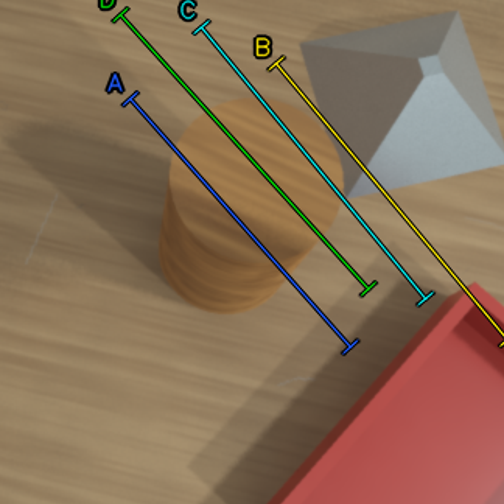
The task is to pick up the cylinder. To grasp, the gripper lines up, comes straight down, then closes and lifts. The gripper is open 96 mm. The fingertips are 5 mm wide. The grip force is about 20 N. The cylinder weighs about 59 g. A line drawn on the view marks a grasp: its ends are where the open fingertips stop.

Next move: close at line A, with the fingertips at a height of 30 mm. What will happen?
It's held firmly, and lifts cleanly.
